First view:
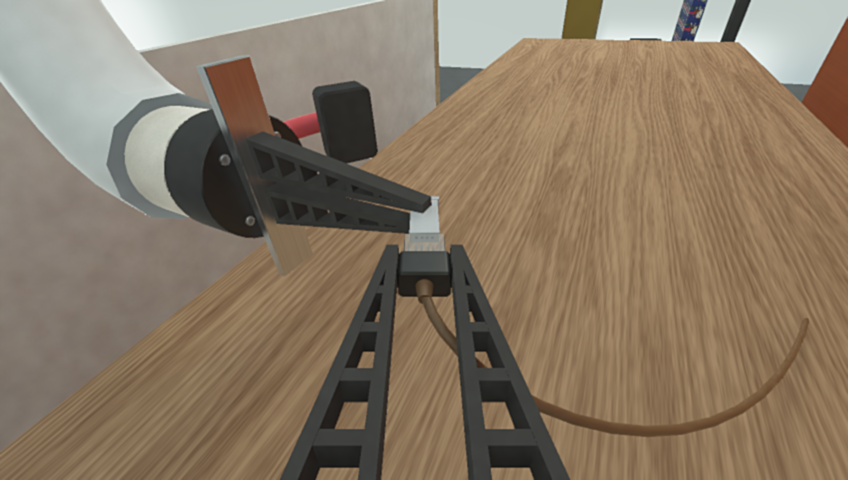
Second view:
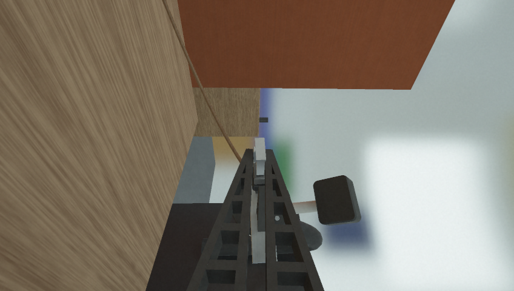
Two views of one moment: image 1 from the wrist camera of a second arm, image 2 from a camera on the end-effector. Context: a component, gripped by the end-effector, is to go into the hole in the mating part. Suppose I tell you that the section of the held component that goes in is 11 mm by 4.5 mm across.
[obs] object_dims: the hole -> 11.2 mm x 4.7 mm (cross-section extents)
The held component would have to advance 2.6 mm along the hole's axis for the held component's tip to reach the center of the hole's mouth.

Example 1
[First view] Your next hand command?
It's lined up and straight, so slide it straight in.
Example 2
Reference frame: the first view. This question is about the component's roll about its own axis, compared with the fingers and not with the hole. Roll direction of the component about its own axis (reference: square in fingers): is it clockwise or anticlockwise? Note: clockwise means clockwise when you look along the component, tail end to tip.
Anticlockwise
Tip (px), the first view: [424, 237]
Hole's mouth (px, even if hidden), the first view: [424, 241]
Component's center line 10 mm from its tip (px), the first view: [424, 223]
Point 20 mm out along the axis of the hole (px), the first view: [424, 213]
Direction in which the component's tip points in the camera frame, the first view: [0.00, 0.58, -0.82]
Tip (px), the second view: [259, 166]
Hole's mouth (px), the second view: [259, 168]
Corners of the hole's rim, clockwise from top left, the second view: [255, 160], [262, 159], [263, 176], [256, 176]
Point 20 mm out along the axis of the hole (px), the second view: [260, 155]
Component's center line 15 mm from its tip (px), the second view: [260, 157]
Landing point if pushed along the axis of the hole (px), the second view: [259, 168]
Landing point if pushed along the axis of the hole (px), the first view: [424, 241]
